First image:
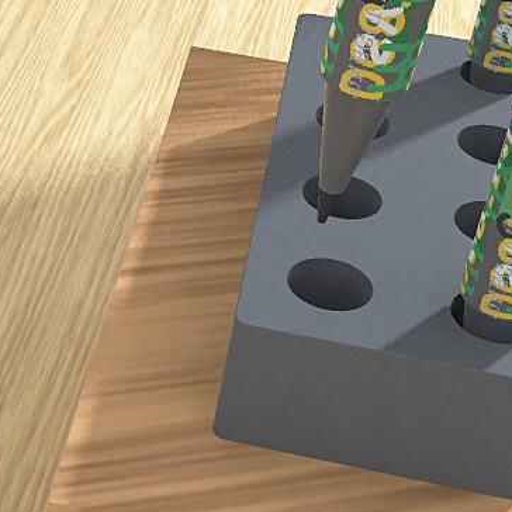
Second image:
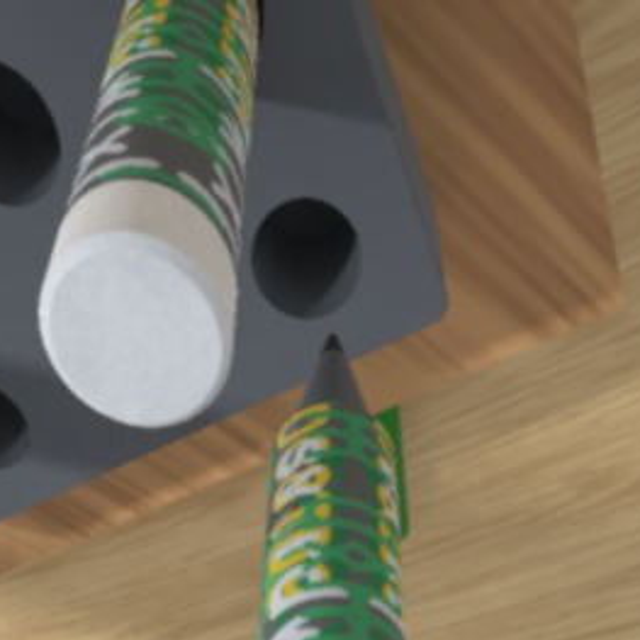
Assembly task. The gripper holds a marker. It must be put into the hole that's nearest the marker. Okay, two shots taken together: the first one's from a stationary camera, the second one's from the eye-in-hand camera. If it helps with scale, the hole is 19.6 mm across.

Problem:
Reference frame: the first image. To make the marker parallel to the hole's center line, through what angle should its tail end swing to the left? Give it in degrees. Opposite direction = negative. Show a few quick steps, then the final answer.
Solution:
Leading end at (321, 221)
30 mm back along its center line: (355, 105)
If it were straight, that would be at (348, 103)
The difference has a component of 7.4 px to the right
At about 4.92 px/mm, that's 7.4 / 4.92 = 1.5 mm
Its tail end leans asin(1.5 / 30) = 3° that way, so its leading end points to the left
Answer: 3
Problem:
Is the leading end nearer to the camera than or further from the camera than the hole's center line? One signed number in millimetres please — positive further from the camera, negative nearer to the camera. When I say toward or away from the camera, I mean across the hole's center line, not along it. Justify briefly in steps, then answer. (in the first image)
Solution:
The first image: leading end at (321, 221), hole at (329, 284)
The second image: leading end at (332, 339), hole at (306, 261)
Let g be the gap along the axis, d the offset away from the first image's camera, and s the offset to the right in the first image
s ≈ -5.0 mm
In the first image it looks 13.0 mm out along the axis: 0.81 g + 0.59 d + 0.01 s = 13.0
In the second image it looks 4.5 mm across the axis (right is positive): -0.92 d - 0.4 s = 4.5
Solving: g = 18.1 mm, d = -2.7 mm
Answer: -2.7
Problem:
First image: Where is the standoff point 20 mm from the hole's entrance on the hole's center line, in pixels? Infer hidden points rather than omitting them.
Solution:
(347, 212)
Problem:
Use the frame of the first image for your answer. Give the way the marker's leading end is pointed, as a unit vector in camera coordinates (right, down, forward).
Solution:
[-0.10, 0.75, 0.65]
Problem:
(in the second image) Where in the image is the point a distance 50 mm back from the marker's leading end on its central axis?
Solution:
(332, 517)
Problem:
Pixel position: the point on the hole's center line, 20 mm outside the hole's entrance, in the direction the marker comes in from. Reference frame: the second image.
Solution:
(306, 322)
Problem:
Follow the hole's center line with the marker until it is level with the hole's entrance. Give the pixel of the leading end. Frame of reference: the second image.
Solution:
(331, 284)
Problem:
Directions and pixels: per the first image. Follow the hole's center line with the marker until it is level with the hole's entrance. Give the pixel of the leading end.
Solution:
(306, 286)
